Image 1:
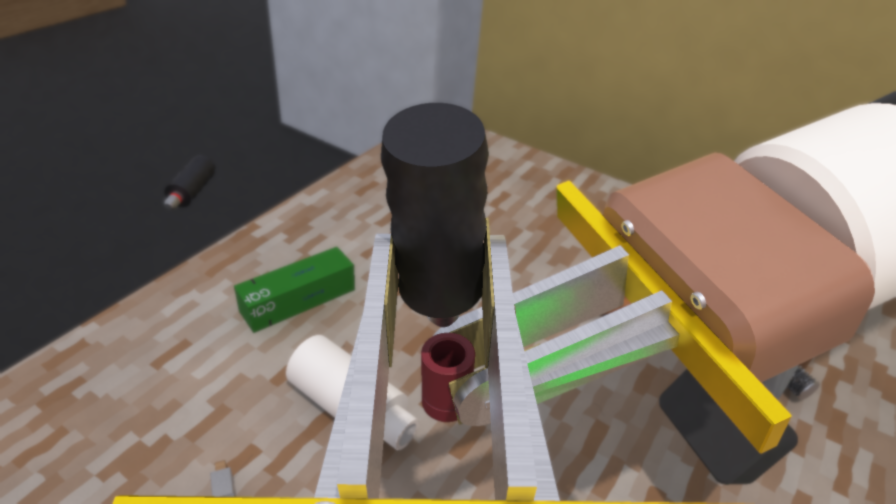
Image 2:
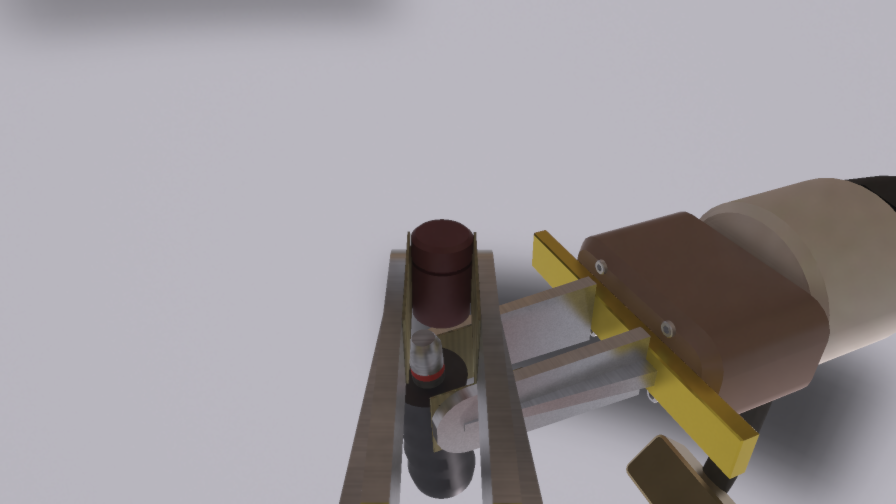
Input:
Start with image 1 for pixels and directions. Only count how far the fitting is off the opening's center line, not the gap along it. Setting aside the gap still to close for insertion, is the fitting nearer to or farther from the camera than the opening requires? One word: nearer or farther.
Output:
farther

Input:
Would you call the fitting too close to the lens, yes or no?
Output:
No

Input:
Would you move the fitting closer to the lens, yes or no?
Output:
Yes

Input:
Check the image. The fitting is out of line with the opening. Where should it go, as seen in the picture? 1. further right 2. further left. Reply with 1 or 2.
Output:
1

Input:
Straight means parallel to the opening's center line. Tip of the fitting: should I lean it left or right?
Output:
Left.

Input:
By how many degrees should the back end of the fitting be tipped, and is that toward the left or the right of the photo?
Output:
3°, toward the right.

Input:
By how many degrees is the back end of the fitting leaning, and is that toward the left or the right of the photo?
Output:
3°, toward the left.

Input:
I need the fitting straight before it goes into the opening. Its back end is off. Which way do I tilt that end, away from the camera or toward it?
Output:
Away from the camera.

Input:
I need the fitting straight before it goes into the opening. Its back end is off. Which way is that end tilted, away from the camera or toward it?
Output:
Toward the camera.
